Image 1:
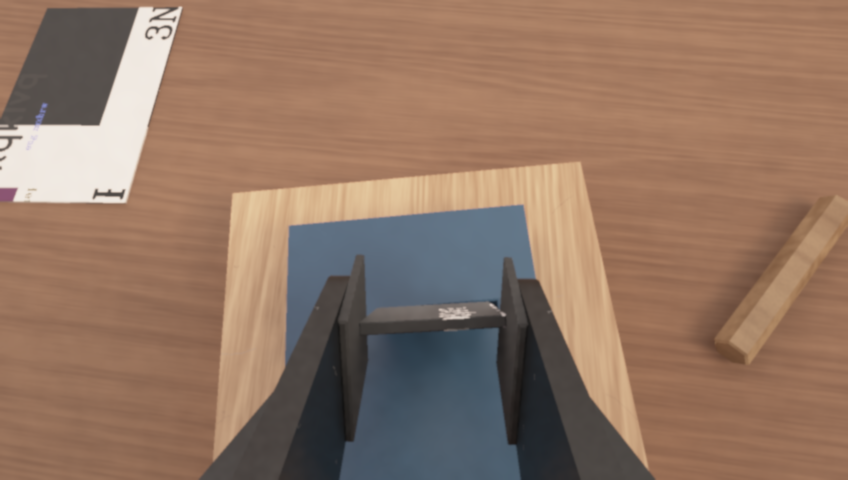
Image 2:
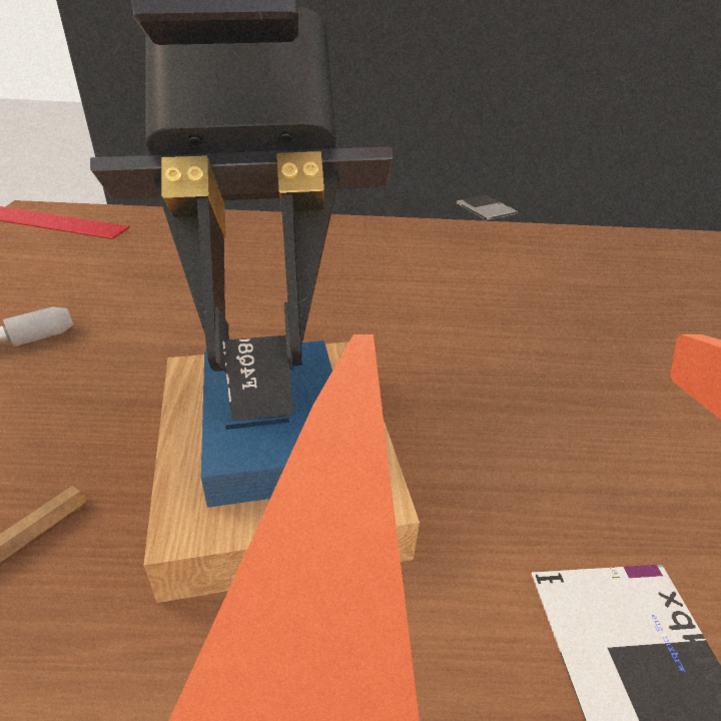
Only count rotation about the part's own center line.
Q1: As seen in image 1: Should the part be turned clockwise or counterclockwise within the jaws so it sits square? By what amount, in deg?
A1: clockwise, 4°
